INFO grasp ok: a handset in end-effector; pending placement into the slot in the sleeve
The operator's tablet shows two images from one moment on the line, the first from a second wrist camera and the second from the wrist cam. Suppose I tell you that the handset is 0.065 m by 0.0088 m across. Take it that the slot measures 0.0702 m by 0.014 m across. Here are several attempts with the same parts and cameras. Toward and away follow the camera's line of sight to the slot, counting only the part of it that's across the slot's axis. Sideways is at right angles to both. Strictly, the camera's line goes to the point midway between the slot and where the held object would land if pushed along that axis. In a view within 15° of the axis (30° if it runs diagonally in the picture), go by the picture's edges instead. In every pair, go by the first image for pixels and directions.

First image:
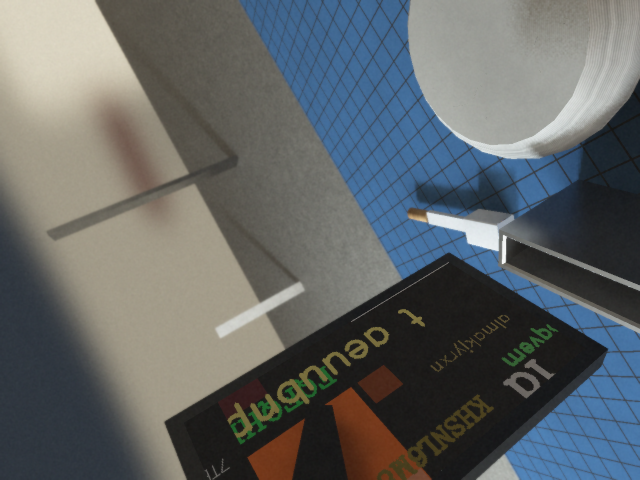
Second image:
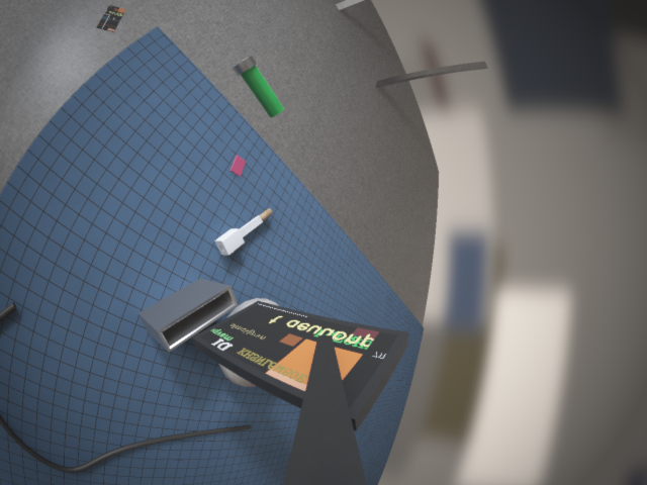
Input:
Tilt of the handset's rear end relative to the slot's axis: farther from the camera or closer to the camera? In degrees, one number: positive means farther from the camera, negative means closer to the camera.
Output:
-1

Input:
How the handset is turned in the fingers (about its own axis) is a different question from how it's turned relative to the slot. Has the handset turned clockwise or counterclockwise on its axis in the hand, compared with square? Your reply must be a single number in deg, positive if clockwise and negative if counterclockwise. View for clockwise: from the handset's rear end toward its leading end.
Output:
6

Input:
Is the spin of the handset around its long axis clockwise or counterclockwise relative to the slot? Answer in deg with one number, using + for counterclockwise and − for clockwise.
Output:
-6
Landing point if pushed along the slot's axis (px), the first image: (560, 268)

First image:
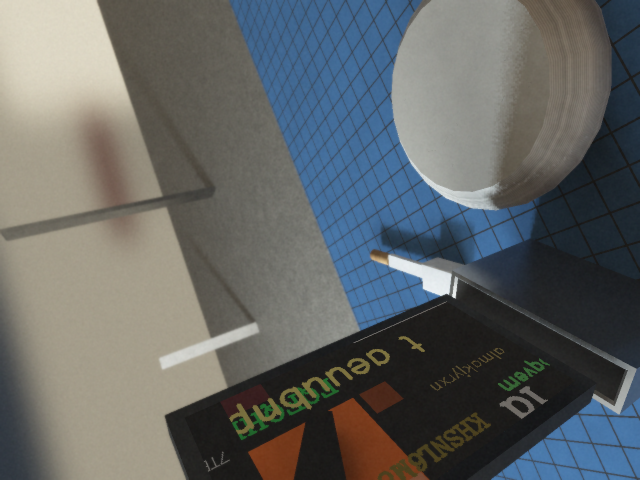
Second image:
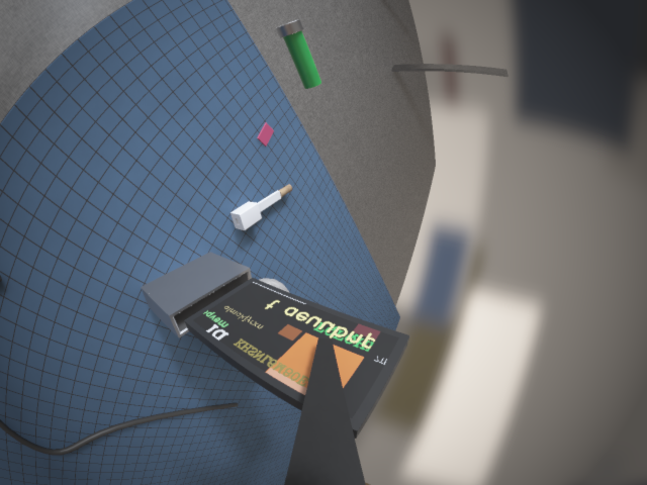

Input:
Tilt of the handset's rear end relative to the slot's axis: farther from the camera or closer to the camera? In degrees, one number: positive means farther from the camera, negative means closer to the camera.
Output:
0

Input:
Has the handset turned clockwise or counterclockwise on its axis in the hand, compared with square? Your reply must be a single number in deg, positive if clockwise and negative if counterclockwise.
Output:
0

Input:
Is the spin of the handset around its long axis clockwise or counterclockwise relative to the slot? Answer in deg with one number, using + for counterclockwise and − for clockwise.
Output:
0
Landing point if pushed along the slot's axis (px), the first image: (520, 333)

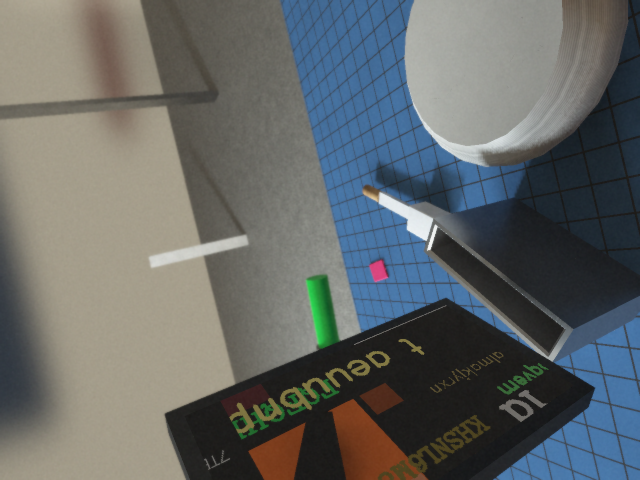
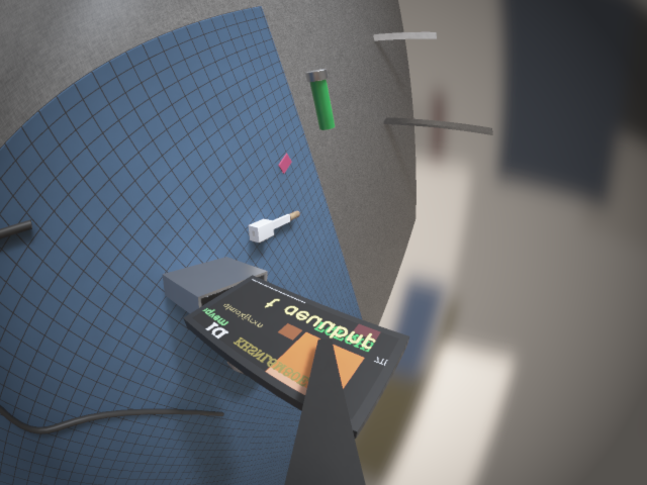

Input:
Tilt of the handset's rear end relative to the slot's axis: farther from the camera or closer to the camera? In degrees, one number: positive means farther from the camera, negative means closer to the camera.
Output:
-3

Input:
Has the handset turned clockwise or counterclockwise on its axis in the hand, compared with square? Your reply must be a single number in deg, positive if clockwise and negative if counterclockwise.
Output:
0

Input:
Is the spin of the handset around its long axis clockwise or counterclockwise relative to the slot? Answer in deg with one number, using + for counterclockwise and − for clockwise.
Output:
13
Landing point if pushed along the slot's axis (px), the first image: (525, 336)

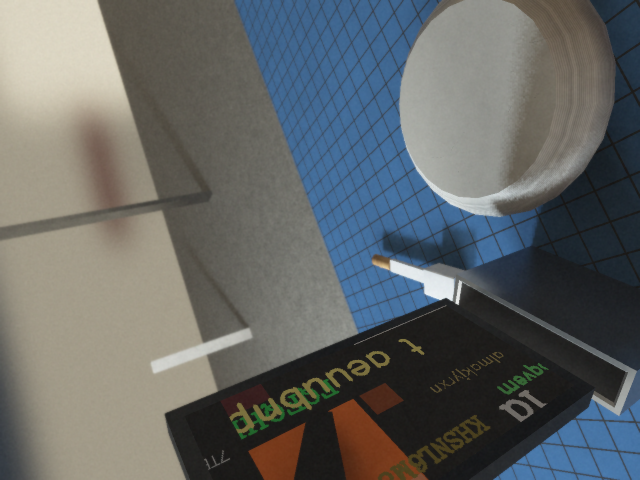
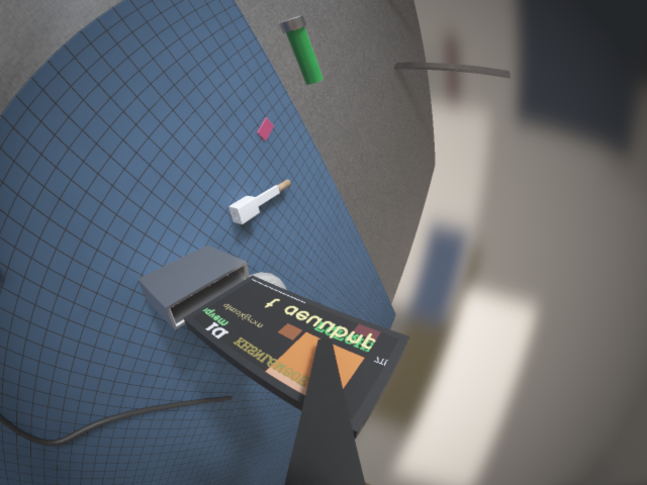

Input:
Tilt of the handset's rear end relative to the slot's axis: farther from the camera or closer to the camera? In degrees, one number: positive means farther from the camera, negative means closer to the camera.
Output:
0

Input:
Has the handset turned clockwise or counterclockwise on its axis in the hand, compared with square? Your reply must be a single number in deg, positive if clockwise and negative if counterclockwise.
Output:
0

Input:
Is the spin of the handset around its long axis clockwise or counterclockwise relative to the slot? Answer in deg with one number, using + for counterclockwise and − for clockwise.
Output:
0
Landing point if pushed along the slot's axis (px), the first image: (526, 335)

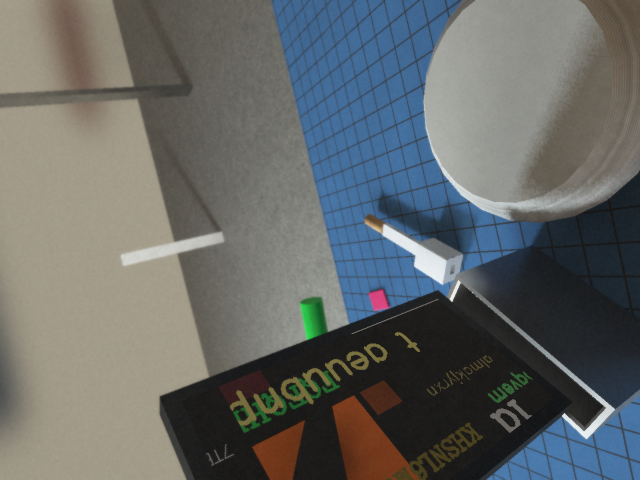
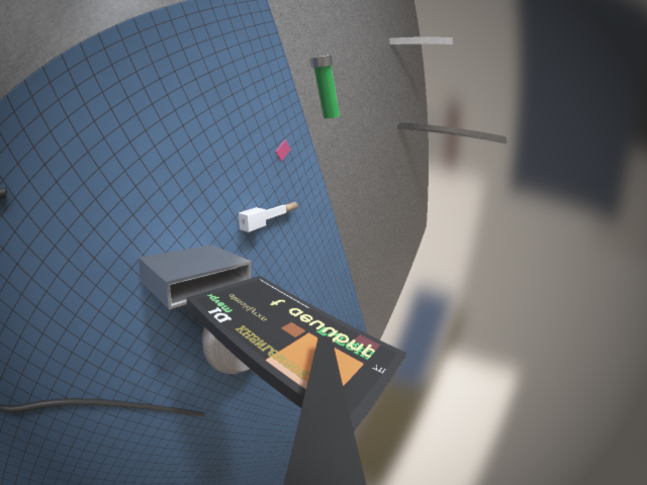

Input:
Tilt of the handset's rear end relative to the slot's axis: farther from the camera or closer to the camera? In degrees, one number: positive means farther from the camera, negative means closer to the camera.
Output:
-5

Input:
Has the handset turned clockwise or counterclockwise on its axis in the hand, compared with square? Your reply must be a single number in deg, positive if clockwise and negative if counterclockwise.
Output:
13

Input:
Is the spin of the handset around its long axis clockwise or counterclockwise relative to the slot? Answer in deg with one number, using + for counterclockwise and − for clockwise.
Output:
1
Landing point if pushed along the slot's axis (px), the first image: (510, 337)

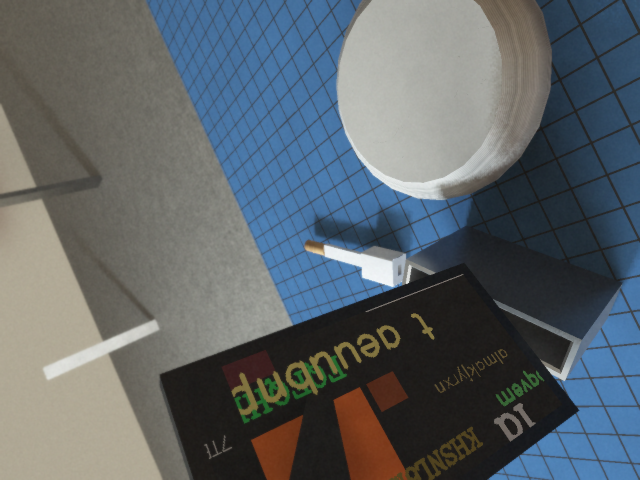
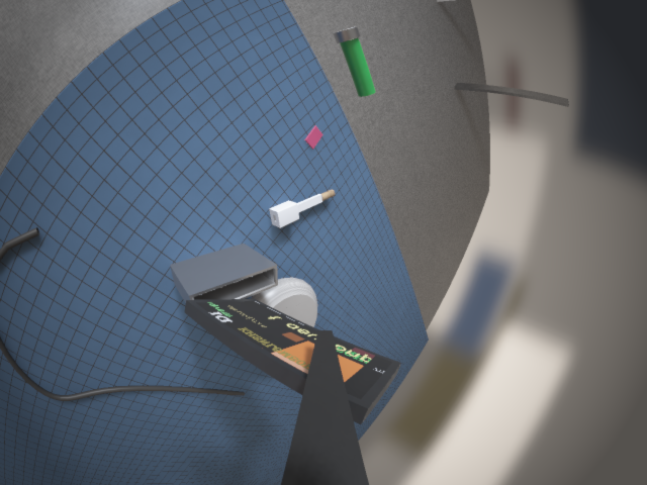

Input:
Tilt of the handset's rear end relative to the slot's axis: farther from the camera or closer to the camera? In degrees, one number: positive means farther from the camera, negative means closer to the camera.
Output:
6

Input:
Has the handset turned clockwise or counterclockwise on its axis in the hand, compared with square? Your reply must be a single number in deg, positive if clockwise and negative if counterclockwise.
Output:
30

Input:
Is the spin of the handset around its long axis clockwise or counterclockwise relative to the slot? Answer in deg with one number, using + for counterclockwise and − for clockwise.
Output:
-27
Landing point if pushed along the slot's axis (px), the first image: (517, 327)
